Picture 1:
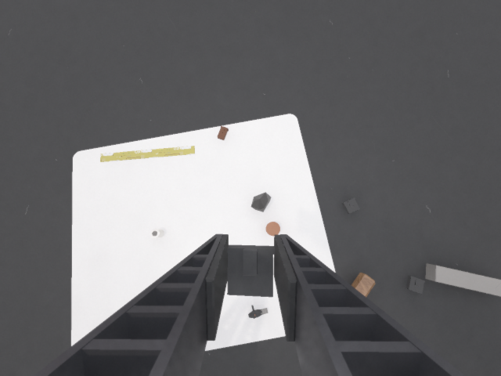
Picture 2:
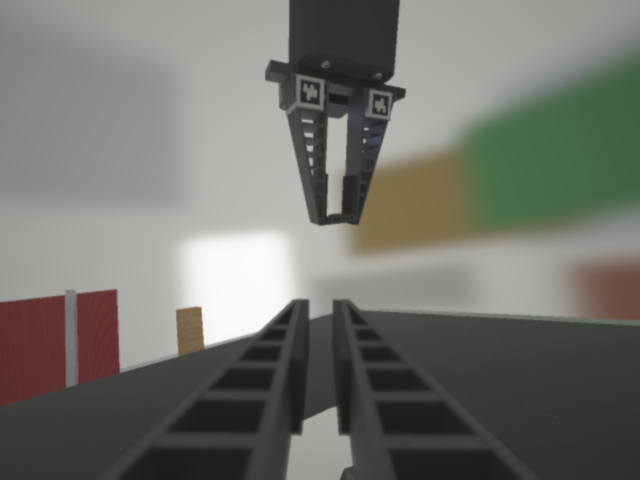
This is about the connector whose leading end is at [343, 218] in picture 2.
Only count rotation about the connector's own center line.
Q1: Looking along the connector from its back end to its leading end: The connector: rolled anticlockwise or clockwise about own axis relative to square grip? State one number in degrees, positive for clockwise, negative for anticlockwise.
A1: +4.5
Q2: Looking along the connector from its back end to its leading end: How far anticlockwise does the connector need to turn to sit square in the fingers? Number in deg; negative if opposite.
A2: +4.5
